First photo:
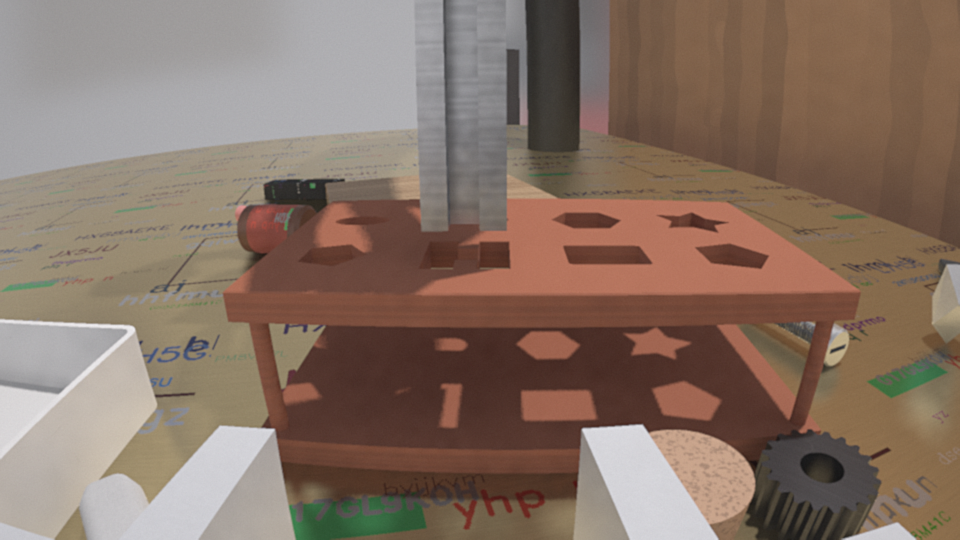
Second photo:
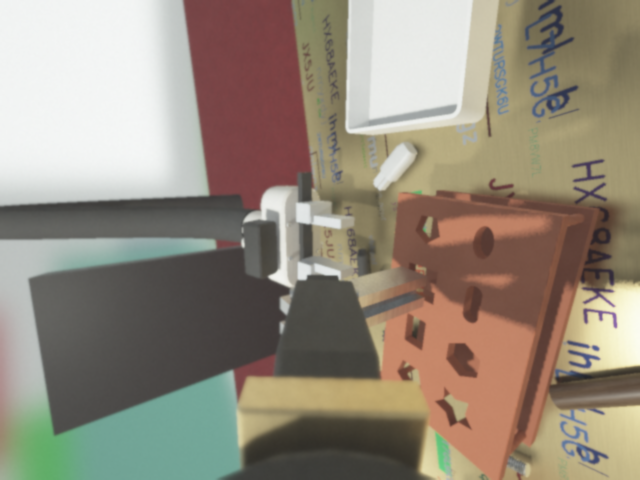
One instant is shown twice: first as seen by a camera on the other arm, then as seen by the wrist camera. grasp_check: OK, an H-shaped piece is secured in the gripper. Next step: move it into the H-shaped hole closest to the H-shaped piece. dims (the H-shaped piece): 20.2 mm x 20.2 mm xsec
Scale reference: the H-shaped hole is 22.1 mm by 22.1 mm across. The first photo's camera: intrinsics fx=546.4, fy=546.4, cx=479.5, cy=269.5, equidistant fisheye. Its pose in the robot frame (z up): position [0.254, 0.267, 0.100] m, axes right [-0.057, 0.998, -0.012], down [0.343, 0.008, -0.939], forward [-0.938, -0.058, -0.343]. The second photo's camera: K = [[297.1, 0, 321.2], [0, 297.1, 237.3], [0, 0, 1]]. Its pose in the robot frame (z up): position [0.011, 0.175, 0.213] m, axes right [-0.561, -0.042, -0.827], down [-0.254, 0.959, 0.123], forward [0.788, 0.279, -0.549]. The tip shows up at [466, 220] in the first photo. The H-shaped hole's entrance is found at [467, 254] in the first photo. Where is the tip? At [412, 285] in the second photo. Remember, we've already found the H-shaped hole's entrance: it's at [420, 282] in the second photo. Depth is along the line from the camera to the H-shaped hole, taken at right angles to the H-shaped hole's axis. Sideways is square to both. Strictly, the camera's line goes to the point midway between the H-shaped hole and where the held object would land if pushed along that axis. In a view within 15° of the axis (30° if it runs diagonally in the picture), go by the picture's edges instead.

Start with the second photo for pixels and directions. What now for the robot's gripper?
It's lined up and straight, so push it straight in.
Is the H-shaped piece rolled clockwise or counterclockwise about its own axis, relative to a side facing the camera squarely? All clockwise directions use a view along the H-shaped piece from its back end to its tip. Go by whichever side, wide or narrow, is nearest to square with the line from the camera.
Clockwise
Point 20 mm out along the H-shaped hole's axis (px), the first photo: [465, 177]
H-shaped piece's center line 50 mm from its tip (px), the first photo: [463, 19]
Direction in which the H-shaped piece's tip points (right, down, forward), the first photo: [0.01, 0.94, 0.34]
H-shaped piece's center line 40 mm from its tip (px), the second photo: [365, 300]
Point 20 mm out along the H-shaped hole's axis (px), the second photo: [400, 289]
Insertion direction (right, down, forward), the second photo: [0.83, -0.12, 0.55]
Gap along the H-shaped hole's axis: 9 mm
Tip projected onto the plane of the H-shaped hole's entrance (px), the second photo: [421, 282]
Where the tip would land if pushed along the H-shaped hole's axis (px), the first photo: [467, 254]
